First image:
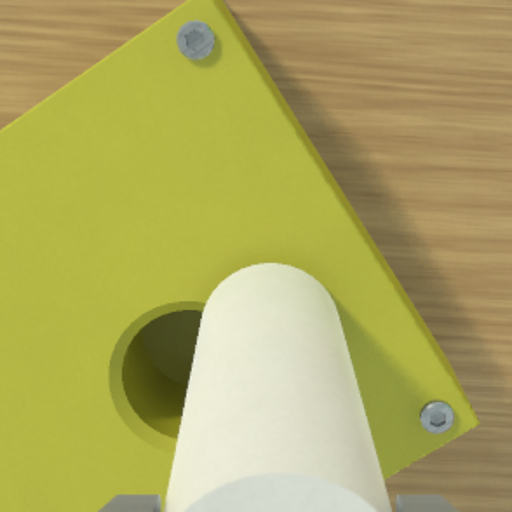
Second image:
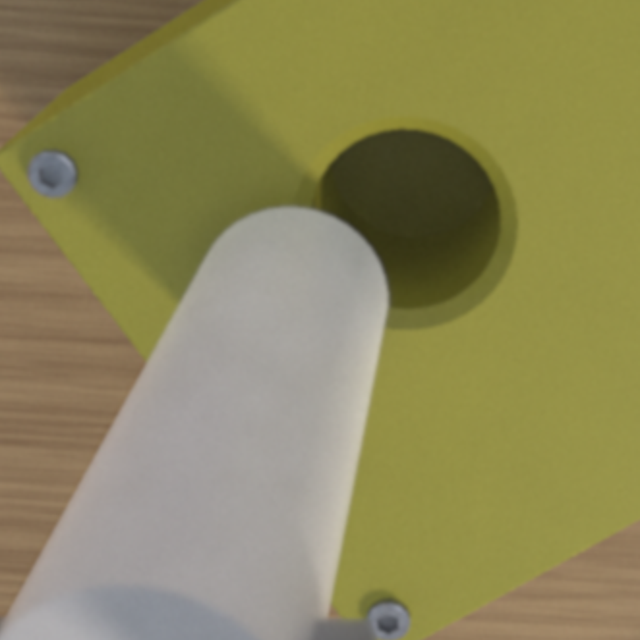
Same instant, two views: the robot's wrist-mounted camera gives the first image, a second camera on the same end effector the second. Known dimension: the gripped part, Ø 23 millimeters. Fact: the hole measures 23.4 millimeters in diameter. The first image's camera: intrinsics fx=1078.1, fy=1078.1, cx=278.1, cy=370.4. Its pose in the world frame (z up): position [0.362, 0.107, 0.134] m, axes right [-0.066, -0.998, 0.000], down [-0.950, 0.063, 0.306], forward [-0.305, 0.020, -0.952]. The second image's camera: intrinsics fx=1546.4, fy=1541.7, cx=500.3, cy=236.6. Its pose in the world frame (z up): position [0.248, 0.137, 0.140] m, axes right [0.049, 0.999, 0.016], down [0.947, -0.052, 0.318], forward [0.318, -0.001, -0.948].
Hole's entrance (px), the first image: (189, 380)
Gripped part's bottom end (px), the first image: (270, 331)
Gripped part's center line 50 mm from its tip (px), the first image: (274, 444)
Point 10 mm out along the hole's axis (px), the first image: (184, 399)
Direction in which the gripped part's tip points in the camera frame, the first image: [-0.02, -0.31, 0.95]
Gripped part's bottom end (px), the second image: (293, 297)
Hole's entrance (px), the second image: (405, 225)
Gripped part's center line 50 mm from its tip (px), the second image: (222, 490)
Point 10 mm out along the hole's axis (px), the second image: (401, 252)
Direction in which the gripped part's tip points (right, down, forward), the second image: [0.00, -0.32, 0.95]
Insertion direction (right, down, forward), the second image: [-0.02, -0.32, 0.95]
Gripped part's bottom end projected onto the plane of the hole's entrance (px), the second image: (294, 292)
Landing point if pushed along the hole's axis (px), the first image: (270, 329)
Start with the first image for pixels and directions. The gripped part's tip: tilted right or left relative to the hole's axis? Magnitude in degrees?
Left, 1°
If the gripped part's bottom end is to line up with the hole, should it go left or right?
Left
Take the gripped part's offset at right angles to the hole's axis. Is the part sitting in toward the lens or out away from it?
in
